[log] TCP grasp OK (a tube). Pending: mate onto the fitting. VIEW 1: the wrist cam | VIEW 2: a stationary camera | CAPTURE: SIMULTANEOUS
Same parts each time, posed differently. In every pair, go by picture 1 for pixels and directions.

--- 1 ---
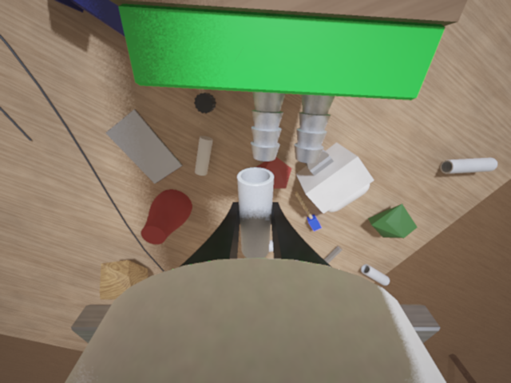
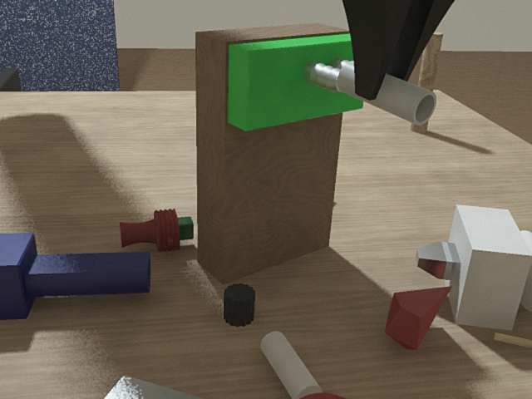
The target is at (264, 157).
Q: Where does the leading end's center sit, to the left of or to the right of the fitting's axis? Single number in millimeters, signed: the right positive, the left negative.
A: -3.3
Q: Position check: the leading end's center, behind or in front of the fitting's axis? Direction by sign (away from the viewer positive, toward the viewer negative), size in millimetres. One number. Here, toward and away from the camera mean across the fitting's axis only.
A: -5.2
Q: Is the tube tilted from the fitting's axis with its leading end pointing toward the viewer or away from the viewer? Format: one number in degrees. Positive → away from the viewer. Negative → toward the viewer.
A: -5
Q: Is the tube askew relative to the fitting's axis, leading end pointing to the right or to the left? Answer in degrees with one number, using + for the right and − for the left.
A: -3
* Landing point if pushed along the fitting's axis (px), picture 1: (256, 160)
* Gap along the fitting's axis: 6.7 mm

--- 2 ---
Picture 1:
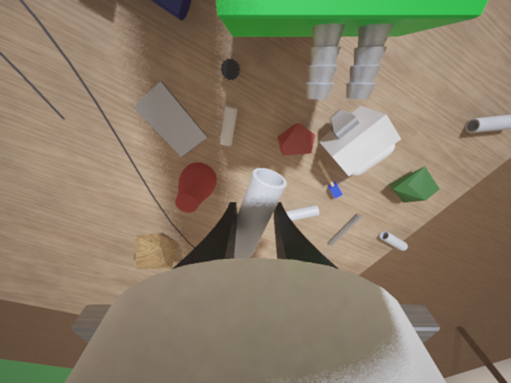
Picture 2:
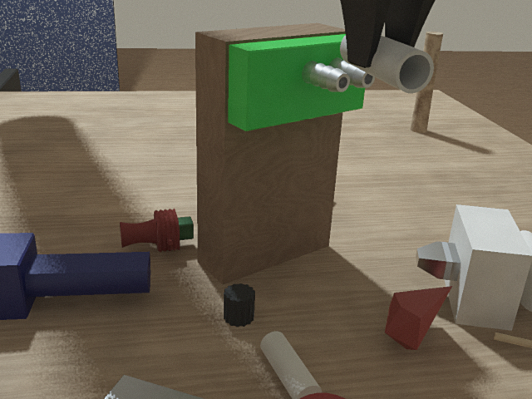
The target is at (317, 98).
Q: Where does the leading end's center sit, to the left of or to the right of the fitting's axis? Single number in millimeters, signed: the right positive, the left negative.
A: -17.2
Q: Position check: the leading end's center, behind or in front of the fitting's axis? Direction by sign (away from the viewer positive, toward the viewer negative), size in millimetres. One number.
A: -29.2
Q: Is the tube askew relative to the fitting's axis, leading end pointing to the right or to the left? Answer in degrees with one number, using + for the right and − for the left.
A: 18
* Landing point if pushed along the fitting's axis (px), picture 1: (273, 106)
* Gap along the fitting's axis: 28.8 mm

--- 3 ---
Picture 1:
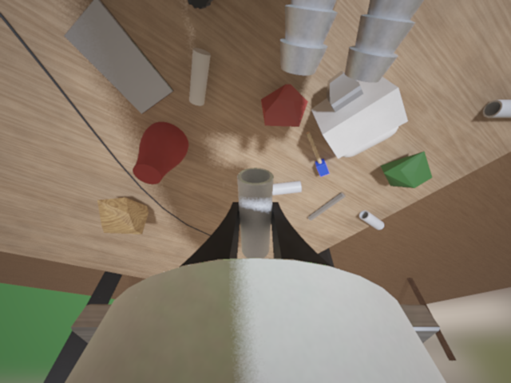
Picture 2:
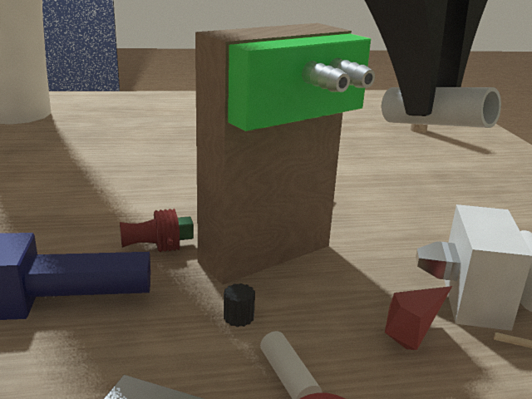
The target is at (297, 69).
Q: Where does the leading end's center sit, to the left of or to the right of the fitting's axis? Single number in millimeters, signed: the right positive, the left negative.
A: -8.3
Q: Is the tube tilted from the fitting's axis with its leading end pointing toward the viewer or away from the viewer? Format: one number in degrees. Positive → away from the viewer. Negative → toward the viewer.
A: 12
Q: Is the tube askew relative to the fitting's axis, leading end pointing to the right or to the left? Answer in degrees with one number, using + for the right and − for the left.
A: -7
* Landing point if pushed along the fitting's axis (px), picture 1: (268, 66)
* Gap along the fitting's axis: 41.1 mm

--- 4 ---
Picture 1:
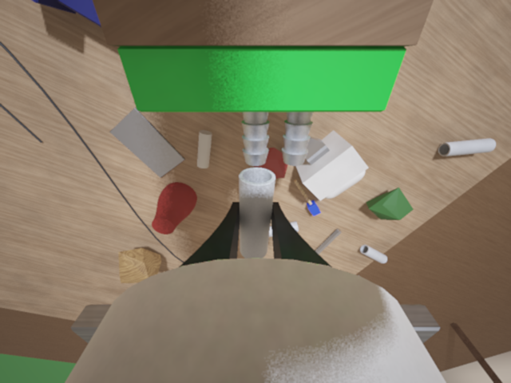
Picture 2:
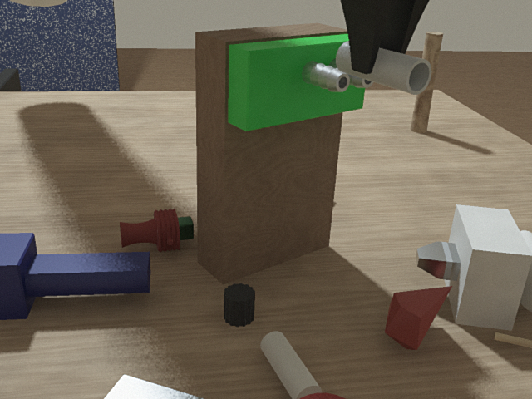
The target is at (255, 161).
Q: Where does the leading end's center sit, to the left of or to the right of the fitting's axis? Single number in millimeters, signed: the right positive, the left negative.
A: 0.8
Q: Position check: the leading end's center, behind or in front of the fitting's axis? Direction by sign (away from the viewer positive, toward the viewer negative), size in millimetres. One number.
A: -13.4
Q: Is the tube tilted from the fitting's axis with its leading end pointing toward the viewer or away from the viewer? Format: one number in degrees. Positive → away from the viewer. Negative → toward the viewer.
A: 0
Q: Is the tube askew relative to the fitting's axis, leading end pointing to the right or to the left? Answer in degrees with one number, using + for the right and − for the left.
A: 2
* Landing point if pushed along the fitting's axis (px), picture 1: (257, 174)
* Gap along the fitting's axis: 0.4 mm
